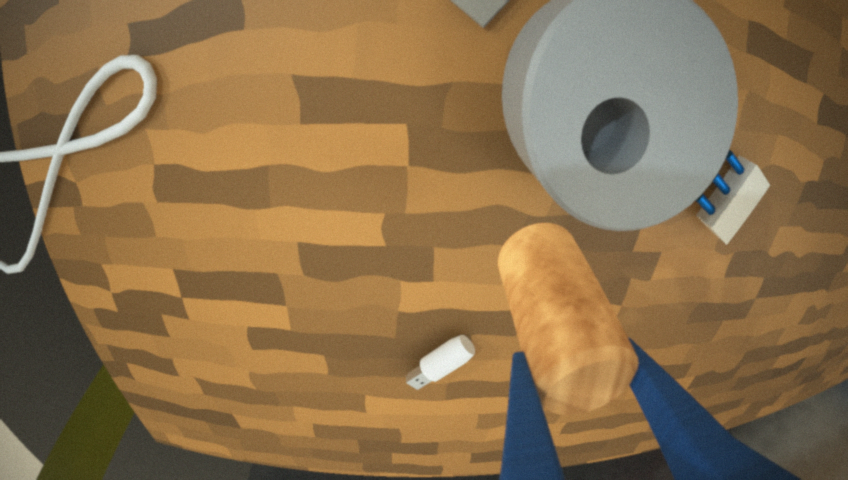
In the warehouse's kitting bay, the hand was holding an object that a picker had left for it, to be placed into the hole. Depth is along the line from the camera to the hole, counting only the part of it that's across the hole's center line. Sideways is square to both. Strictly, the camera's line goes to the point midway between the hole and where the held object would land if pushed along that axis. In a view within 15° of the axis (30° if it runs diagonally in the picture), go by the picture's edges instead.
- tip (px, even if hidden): (536, 253)
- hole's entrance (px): (616, 136)
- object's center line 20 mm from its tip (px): (555, 299)
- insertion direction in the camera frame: [-0.02, -0.49, 0.87]
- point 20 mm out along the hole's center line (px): (650, 157)
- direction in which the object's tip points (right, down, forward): [-0.03, -0.56, 0.83]
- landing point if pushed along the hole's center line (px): (526, 235)
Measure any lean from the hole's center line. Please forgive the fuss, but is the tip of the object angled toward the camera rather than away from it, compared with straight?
Yes
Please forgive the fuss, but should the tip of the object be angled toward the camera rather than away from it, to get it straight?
No
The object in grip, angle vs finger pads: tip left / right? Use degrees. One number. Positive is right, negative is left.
0
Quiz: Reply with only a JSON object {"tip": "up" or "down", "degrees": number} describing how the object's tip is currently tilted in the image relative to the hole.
{"tip": "up", "degrees": 3}
